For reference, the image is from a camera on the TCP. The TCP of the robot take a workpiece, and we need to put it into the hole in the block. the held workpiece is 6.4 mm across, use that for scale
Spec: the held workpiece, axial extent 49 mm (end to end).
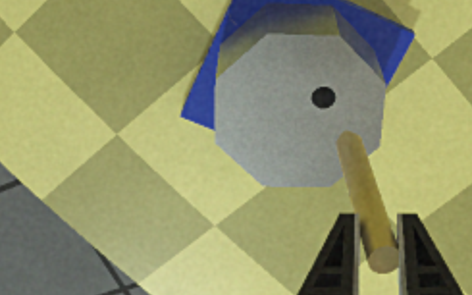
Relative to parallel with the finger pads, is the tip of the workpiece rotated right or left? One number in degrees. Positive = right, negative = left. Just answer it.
-9
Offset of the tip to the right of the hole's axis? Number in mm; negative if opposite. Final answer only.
3.9
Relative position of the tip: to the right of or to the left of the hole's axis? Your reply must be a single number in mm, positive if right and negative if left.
3.9
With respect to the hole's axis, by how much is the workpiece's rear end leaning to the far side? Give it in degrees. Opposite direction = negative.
1
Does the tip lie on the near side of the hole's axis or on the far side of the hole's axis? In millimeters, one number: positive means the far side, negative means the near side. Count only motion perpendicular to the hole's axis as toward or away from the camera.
-1.6
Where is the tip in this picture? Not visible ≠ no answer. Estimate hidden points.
(346, 137)
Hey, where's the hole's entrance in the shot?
(323, 97)
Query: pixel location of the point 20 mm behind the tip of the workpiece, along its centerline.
(360, 179)
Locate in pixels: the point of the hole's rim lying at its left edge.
(311, 100)
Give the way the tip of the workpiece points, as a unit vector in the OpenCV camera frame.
[-0.17, -0.37, 0.91]
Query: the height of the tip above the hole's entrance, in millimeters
27.5 mm
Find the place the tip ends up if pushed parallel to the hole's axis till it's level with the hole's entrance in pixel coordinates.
(336, 89)
